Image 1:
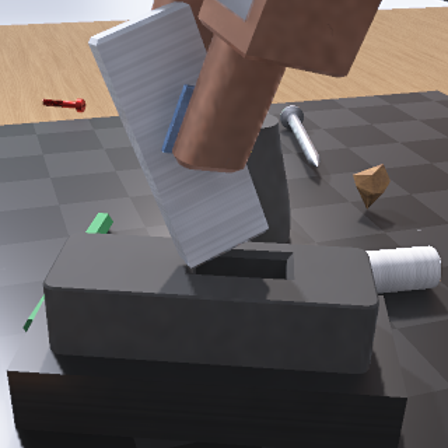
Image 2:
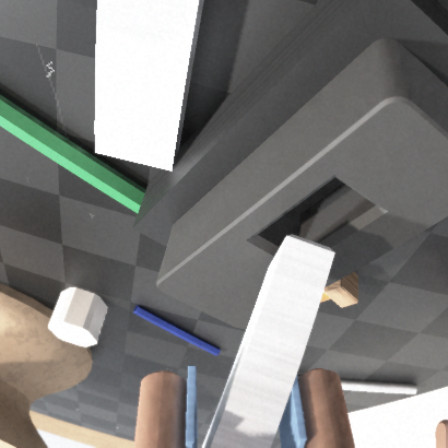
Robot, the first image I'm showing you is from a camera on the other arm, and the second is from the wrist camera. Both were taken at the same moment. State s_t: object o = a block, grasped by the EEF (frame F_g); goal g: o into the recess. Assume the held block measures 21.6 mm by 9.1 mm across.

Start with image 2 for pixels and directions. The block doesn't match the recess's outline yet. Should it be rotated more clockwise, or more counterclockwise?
It should be rotated more clockwise.

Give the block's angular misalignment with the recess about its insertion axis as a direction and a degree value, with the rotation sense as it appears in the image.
anticlockwise 26 deg

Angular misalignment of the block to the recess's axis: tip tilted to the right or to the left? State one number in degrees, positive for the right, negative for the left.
13

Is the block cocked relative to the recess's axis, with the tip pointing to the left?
No

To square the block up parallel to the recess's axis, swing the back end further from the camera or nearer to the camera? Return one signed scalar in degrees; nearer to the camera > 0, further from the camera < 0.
17

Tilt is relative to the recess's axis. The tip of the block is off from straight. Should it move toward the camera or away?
away

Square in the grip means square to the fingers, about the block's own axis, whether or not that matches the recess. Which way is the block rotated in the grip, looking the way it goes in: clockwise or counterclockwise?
clockwise

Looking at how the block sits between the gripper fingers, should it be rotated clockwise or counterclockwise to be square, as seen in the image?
Counterclockwise

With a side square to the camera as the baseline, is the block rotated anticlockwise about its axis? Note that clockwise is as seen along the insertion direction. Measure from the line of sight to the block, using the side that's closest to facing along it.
No

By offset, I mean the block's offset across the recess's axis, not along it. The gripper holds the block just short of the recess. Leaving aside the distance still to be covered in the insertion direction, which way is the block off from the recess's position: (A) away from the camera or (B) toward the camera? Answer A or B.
A

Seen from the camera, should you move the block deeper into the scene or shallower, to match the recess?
Shallower
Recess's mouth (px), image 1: [240, 262]
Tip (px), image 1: [224, 245]
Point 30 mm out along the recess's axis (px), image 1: [245, 149]
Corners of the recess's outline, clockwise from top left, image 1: [196, 249], [287, 254], [287, 276], [192, 270]
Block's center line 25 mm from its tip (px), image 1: [189, 154]
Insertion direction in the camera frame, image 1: [-0.02, 0.87, 0.49]
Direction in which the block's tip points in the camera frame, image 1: [0.34, 0.83, 0.44]
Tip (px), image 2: [300, 256]
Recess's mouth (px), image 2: [314, 226]
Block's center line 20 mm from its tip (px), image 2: [267, 353]
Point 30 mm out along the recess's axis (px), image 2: [303, 367]
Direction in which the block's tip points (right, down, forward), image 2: [0.35, -0.85, 0.41]
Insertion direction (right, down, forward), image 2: [0.17, -0.71, 0.69]
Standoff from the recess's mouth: 4.9 mm
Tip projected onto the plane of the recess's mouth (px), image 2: [301, 237]
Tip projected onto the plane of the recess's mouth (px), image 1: [224, 262]

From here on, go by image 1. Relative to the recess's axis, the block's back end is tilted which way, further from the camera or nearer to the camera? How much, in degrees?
0°

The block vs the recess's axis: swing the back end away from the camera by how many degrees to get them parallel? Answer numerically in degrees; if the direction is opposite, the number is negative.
0
